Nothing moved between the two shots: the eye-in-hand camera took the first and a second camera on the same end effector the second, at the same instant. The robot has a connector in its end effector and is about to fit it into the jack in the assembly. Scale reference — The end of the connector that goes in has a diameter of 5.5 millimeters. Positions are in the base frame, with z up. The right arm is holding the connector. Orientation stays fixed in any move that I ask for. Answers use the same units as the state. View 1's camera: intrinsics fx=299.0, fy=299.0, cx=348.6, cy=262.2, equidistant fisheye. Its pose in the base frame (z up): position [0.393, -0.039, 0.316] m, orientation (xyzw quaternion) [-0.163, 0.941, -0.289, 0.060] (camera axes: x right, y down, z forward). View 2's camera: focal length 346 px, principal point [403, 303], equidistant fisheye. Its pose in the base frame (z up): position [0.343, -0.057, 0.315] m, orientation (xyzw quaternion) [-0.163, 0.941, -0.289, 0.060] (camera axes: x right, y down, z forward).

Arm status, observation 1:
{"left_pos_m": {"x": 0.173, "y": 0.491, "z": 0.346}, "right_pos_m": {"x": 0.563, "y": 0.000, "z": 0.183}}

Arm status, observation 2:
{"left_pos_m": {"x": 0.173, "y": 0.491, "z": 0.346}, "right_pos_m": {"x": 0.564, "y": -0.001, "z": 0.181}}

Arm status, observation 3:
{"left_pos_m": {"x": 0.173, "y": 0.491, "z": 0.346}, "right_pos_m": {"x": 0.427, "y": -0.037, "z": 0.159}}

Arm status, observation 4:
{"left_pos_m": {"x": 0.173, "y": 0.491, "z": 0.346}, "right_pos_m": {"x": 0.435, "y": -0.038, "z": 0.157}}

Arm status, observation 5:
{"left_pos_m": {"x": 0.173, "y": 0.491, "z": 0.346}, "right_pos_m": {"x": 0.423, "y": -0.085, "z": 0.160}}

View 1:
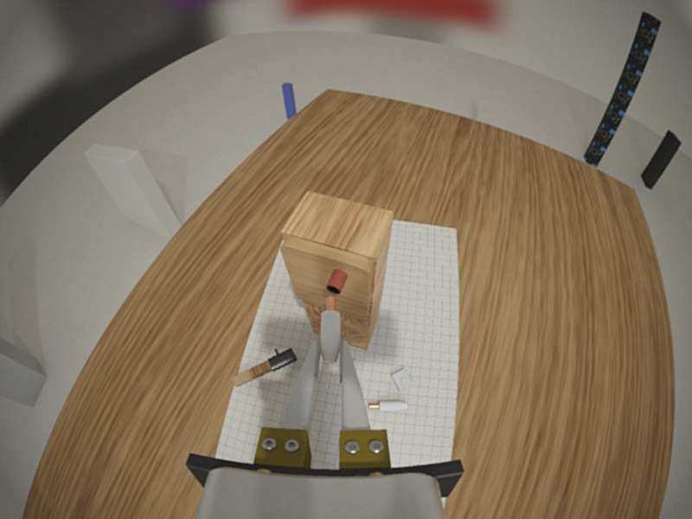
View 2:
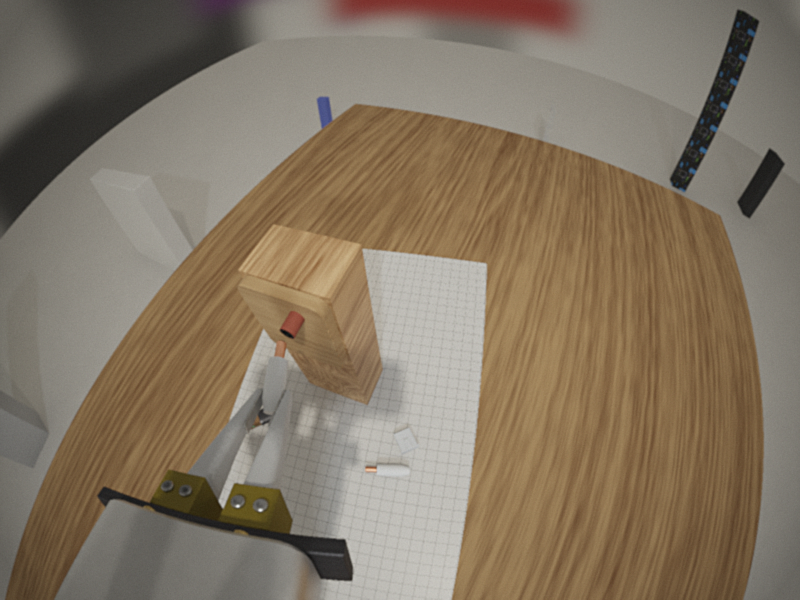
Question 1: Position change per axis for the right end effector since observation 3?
{"x": -0.004, "y": -0.048, "z": 0.001}
